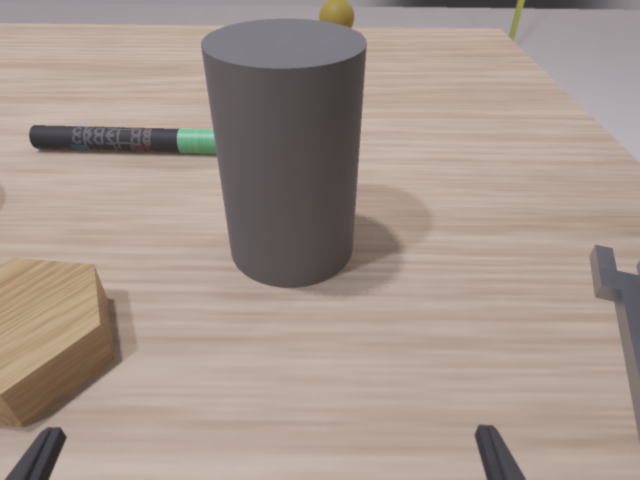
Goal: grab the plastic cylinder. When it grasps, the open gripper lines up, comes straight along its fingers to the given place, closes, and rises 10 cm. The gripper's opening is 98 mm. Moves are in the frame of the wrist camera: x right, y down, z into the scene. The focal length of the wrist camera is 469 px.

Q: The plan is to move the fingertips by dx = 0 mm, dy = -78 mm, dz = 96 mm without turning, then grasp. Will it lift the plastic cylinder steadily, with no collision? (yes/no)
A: yes
